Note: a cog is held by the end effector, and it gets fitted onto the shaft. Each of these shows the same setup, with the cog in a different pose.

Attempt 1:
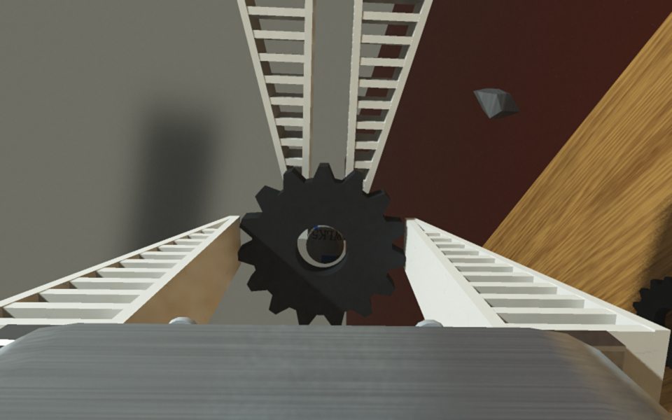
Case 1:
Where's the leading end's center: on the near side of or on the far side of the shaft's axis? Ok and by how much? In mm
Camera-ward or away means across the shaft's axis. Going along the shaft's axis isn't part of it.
Near side, 2.6 mm
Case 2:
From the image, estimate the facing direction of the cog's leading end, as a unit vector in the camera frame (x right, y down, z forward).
[0.02, -0.24, 0.97]

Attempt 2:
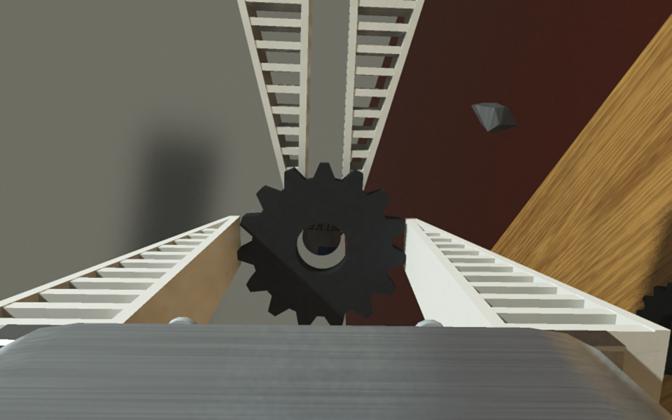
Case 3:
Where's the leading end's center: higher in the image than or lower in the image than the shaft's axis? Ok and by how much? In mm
Lower, 1.6 mm
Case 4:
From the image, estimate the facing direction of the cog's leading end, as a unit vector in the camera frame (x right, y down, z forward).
[-0.01, -0.14, 0.99]

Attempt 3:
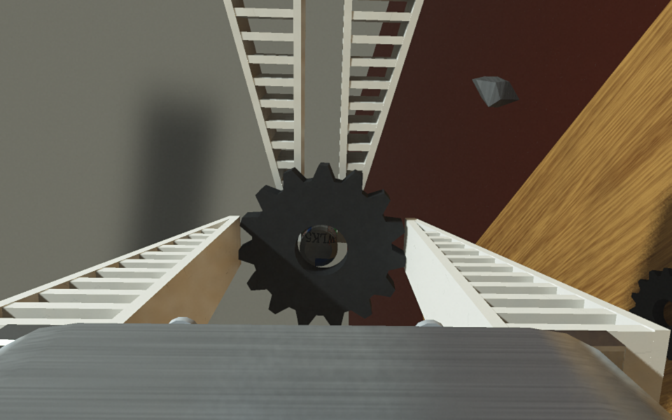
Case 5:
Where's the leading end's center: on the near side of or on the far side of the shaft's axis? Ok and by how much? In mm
Near side, 3.6 mm
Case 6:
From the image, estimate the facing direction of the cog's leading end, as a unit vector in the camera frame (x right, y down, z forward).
[0.05, -0.22, 0.97]

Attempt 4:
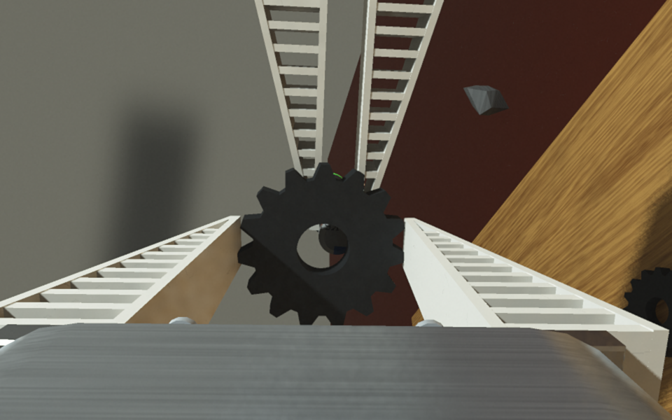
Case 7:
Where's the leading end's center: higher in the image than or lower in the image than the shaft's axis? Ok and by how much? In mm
Lower, 0.3 mm
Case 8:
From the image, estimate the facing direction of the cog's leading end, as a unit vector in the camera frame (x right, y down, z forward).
[-0.10, -0.19, 0.98]

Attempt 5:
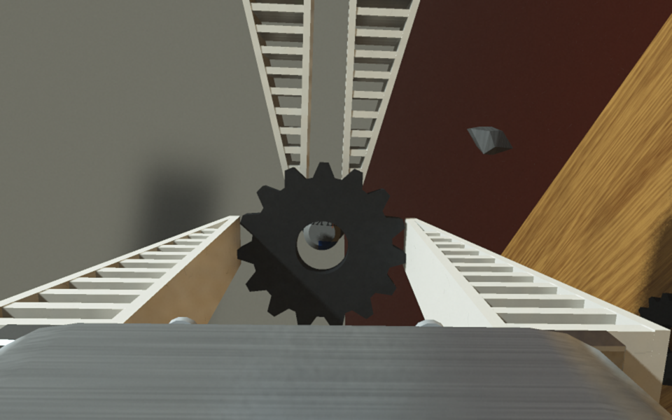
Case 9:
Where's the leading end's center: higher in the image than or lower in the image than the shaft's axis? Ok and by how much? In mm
Lower, 2.8 mm
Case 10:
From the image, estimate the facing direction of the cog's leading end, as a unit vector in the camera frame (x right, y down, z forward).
[-0.01, -0.08, 1.00]

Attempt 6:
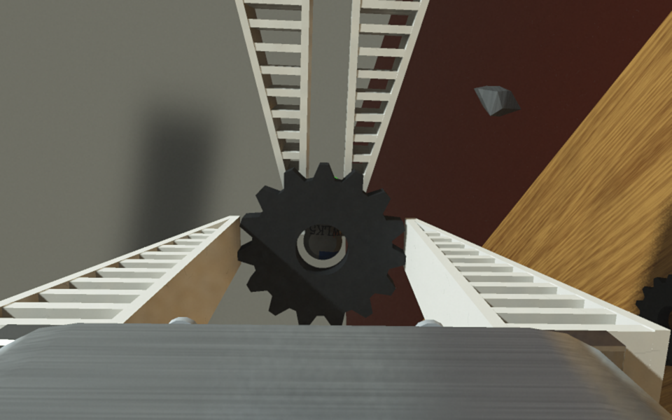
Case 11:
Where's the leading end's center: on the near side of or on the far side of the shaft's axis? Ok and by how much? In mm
0.0 mm
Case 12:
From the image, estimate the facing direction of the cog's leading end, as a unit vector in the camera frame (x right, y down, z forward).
[0.00, -0.20, 0.98]

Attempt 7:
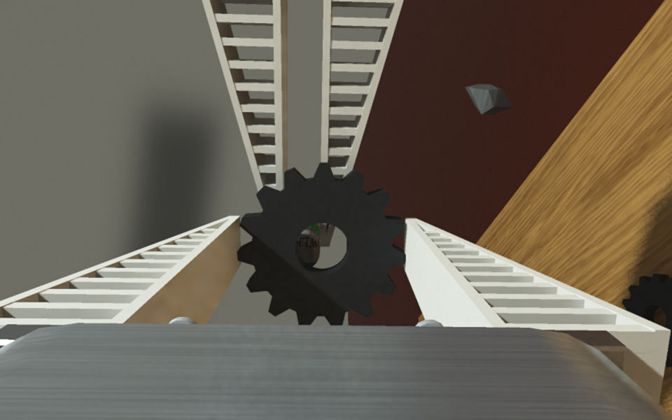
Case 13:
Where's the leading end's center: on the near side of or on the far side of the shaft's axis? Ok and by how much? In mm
Near side, 6.0 mm
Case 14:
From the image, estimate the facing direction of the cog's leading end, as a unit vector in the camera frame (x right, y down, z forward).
[-0.03, -0.16, 0.99]

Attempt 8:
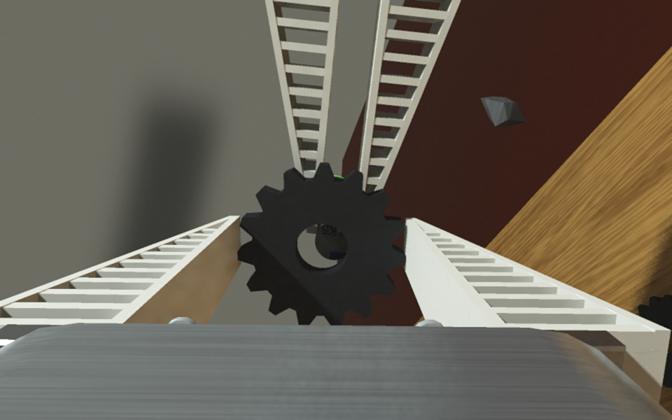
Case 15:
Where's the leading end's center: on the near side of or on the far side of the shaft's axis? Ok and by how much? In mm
Near side, 0.3 mm
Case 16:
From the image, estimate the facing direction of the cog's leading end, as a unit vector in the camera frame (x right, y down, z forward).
[0.01, -0.19, 0.98]
